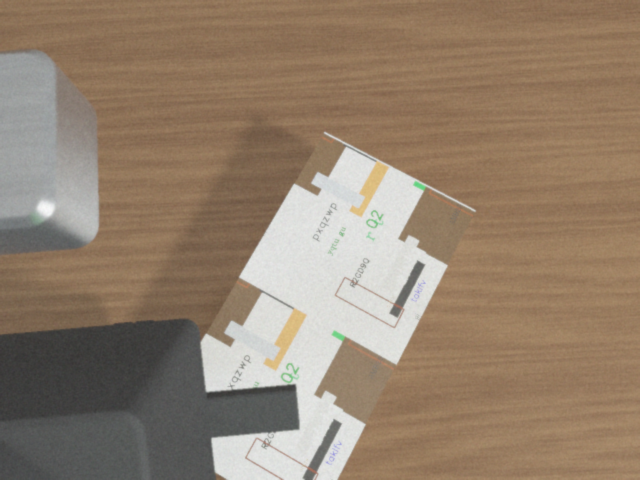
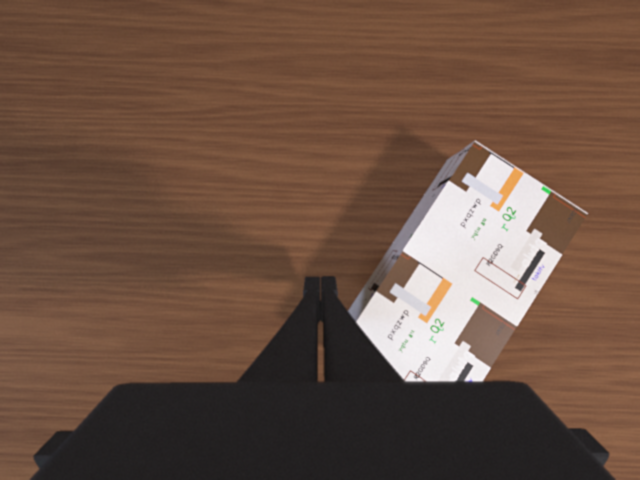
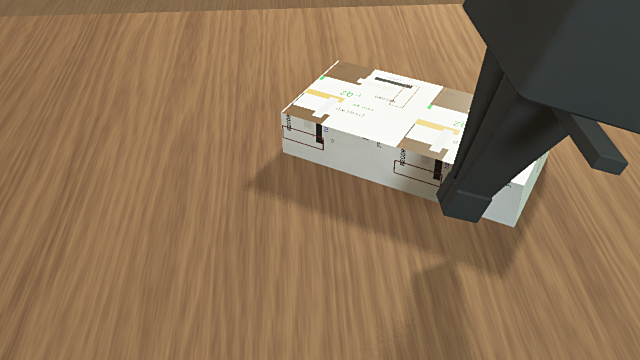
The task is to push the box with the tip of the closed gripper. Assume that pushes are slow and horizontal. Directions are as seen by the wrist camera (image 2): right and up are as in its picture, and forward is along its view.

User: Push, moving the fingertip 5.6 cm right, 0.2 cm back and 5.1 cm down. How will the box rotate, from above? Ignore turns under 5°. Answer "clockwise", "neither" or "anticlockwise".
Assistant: anticlockwise
